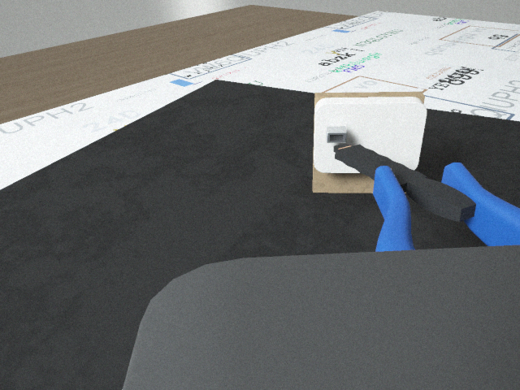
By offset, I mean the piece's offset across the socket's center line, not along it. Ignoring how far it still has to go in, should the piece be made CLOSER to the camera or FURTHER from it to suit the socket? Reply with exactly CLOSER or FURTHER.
FURTHER

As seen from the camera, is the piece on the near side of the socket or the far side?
near

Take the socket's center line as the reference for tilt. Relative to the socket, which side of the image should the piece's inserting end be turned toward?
Right

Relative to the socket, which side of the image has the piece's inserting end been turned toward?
Left

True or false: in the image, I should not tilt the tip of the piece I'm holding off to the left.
True
